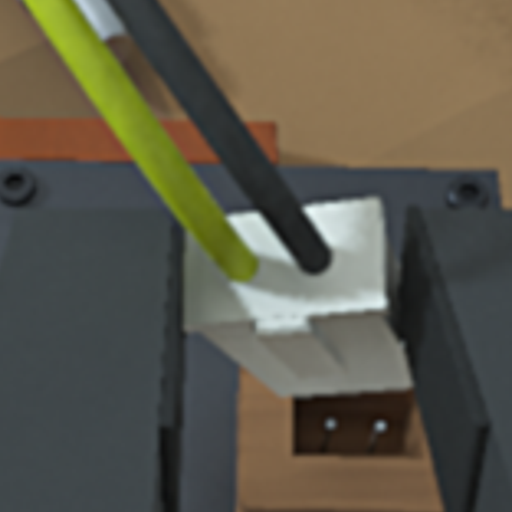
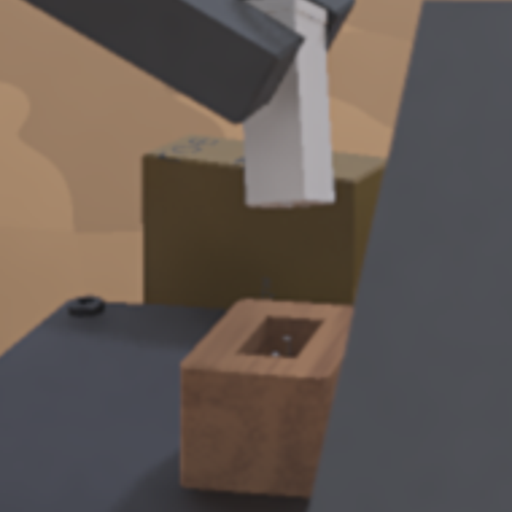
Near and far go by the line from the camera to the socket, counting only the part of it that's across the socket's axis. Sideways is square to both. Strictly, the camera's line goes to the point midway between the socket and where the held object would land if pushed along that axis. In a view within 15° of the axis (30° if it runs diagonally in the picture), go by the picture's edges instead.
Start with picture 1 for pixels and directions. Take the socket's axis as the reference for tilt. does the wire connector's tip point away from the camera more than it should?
yes
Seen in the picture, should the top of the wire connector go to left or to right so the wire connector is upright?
right
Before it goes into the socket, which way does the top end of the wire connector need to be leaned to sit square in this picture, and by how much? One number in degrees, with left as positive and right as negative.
-14°
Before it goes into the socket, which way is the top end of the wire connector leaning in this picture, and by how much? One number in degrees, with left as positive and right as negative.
14°
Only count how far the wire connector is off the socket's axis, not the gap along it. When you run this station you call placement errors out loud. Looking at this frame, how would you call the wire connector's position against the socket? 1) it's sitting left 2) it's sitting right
1
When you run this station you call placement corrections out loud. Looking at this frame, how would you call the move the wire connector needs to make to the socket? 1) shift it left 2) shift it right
2
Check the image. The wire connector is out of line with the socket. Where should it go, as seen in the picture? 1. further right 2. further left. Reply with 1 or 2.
1
